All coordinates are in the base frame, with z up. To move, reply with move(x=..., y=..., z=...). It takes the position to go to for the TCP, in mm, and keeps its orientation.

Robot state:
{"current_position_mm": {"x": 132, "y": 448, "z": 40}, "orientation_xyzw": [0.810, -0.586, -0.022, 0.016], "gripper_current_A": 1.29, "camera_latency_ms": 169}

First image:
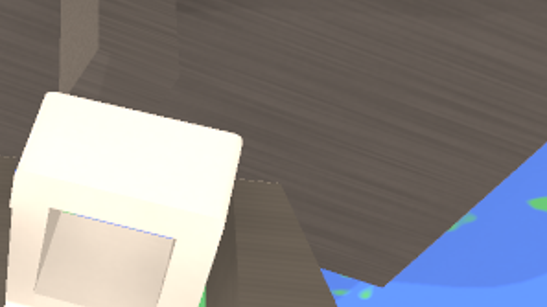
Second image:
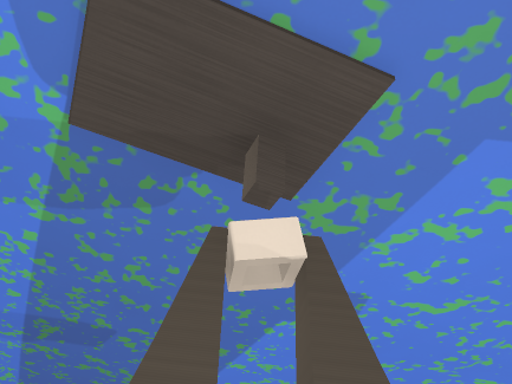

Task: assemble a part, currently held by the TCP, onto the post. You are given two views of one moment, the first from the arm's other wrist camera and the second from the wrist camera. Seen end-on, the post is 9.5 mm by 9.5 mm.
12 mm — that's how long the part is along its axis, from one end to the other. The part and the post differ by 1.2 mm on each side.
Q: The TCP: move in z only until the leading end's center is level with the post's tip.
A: move(x=132, y=448, z=26)

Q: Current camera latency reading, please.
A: 169 ms
